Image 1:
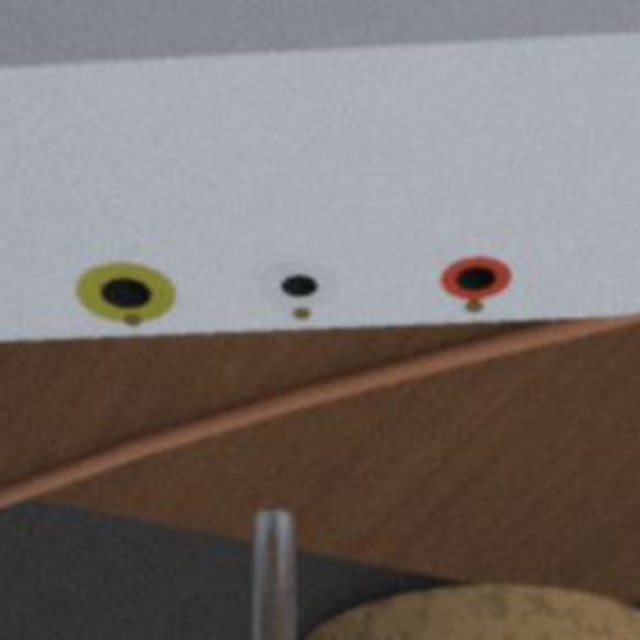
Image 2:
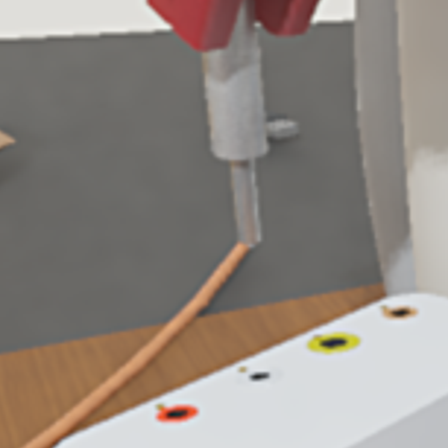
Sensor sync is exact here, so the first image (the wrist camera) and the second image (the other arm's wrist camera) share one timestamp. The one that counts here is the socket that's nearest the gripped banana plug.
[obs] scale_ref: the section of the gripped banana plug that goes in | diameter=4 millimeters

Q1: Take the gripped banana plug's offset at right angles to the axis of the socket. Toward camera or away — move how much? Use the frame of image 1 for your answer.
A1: 1.2 mm toward the camera.
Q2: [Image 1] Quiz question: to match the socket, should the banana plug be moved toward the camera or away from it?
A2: Toward it
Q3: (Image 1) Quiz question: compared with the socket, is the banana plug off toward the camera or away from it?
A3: Away from it
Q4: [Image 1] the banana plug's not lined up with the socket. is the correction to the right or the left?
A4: to the right
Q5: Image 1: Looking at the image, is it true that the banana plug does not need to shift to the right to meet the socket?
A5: No
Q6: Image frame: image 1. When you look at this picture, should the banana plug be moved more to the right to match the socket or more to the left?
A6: right
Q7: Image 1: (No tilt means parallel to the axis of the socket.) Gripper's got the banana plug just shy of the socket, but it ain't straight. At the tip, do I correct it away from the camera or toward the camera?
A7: Toward
